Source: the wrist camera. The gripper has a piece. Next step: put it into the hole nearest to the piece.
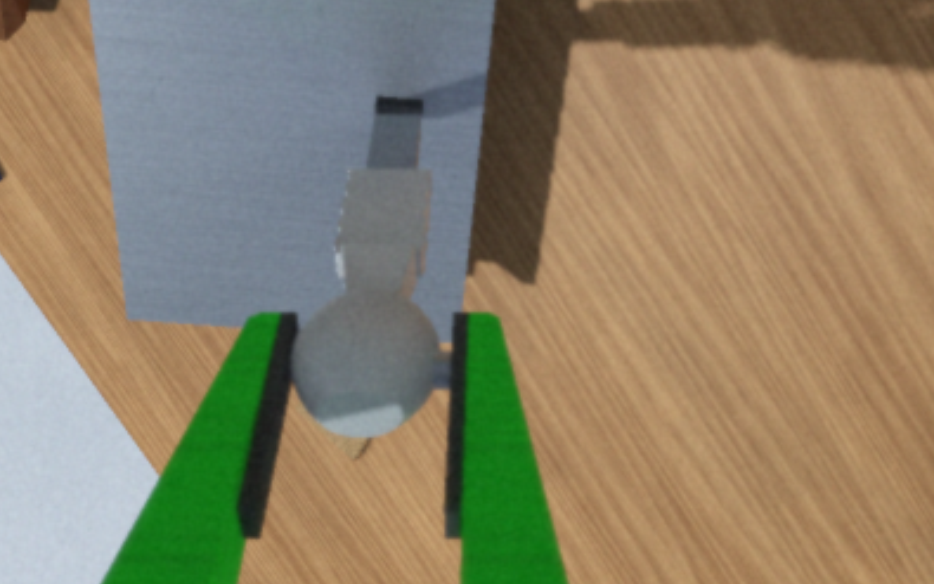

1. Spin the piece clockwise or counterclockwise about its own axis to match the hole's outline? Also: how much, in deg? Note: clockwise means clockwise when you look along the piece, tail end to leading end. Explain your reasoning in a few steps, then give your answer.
Across its leading end, its midline runs from (374, 123) to (421, 123)
Matched to the hole, that would run from (374, 121) to (421, 125)
So it's rolled about 6° counterclockwise
=> 6° clockwise
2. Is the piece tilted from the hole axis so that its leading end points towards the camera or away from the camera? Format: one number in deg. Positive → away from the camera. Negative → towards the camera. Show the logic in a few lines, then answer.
Leading end at (397, 123)
50 mm back along its center line: (372, 313)
If it were straight, that would be at (372, 313)
The difference has a component of 0.0 px away from the camera
At about 5.56 px/mm, that's 0.0 / 5.56 = 0.0 mm
Its tail end leans asin(0.0 / 50) = 0° that way
=> 0
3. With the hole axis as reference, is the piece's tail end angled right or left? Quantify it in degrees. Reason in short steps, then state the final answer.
Leading end at (397, 123)
50 mm back along its center line: (372, 313)
If it were straight, that would be at (372, 313)
The difference has a component of 0.0 px left
At about 7.36 px/mm, that's 0.0 / 7.36 = 0.0 mm
Its tail end leans asin(0.0 / 50) = 0° that way
=> 0°
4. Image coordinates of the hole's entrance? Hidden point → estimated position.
(399, 107)
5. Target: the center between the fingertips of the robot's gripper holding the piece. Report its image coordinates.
(376, 325)
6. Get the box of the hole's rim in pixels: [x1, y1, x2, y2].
[374, 95, 423, 119]
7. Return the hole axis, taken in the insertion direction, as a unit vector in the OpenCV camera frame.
[0.00, -0.59, 0.81]
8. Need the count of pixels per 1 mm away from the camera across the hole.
5.0
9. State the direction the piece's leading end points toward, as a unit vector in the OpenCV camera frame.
[0.00, -0.59, 0.81]
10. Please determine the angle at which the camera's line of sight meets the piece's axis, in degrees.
32
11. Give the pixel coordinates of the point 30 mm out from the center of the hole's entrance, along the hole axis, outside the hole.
(385, 208)
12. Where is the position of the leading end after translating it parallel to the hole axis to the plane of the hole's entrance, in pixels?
(398, 115)
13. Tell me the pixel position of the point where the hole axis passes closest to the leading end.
(398, 115)
